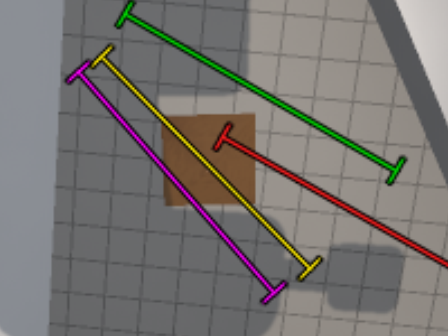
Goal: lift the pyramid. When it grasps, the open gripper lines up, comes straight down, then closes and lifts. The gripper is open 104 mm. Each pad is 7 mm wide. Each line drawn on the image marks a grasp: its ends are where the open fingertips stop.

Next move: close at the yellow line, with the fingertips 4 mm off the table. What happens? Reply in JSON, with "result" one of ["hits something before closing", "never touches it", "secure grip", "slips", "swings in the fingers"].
{"result": "slips"}
